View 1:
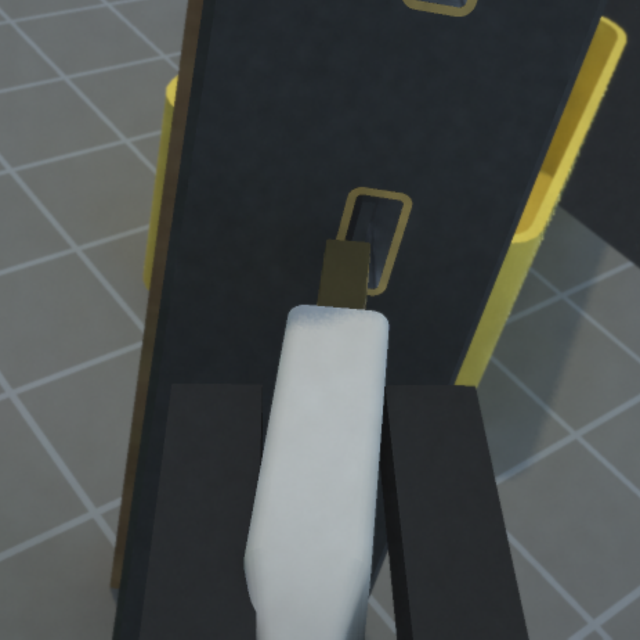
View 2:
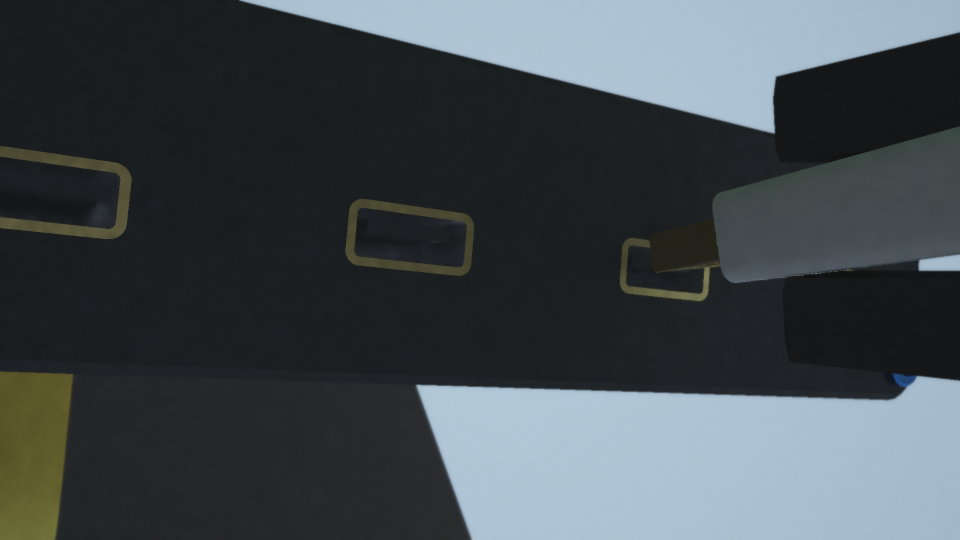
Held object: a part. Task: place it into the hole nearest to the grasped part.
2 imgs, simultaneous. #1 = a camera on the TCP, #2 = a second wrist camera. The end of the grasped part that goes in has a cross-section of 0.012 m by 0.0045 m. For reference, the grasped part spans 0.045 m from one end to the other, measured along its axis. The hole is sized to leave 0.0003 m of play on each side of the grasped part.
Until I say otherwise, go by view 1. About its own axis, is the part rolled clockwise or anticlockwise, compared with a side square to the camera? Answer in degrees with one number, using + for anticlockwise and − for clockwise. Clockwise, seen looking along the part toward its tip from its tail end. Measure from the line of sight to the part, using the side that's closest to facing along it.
+3
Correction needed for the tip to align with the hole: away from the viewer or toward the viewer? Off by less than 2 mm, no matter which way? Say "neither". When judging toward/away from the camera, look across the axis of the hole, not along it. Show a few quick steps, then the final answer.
View 1: tip at (346, 284), hole at (367, 243)
View 2: tip at (688, 250), hole at (666, 270)
Let g be the gap along the axis, d the offset away from view 1's camera, and s the offset to the right in view 1
s ≈ -2.5 mm
In view 1 it looks 4.1 mm out along the axis: 0.63 g + 0.78 d + 0.01 s = 4.1
In view 2 it looks 2.6 mm out along the axis: 0.65 g - 0.75 d + 0.11 s = 2.6
Solving: g = 5.4 mm, d = 0.9 mm
Final answer: neither
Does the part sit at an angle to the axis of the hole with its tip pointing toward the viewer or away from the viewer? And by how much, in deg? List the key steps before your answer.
If it were straight, the part would be seen about 41° from end-on
It's seen about 40° from end-on
Its tail end leans 41 - 40 = 1° toward the viewer, so its tip points away from the viewer
Final answer: 1° away
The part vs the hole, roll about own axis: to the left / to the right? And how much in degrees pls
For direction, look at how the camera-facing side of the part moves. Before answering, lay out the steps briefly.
Across its tip, its midline runs from (324, 282) to (367, 286)
Matched to the hole, that would run from (325, 280) to (367, 289)
So it's rolled about 10° to the left
Final answer: 10° left
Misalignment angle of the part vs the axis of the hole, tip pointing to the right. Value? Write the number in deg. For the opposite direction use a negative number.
+6
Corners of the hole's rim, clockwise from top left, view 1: (357, 193), (404, 200), (377, 289), (332, 283)
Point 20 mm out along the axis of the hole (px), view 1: (376, 377)
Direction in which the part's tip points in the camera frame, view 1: [0.12, -0.63, 0.77]
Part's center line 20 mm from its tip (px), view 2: (831, 222)
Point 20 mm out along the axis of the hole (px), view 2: (795, 268)
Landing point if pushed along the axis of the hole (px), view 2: (658, 251)
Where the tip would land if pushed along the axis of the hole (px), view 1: (344, 251)
